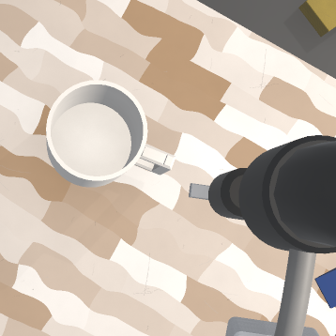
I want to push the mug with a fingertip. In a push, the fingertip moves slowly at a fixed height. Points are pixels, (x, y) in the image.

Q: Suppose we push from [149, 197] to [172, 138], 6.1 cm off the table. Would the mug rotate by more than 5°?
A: Yes
